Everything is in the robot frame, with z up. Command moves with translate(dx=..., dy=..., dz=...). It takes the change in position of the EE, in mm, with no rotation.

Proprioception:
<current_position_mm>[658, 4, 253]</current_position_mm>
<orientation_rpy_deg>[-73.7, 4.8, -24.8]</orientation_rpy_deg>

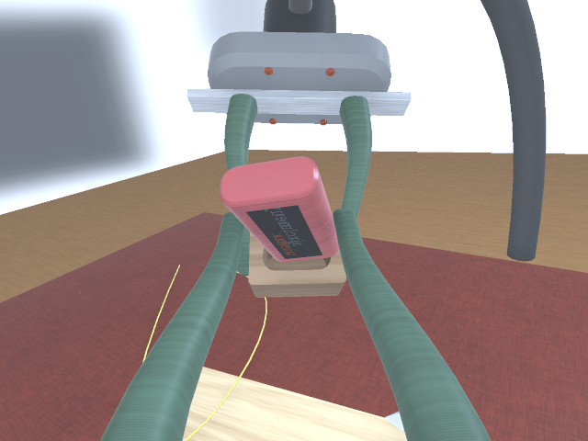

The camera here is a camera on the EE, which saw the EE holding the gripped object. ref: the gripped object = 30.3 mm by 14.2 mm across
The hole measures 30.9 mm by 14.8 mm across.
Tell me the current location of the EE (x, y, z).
[658, 4, 253]
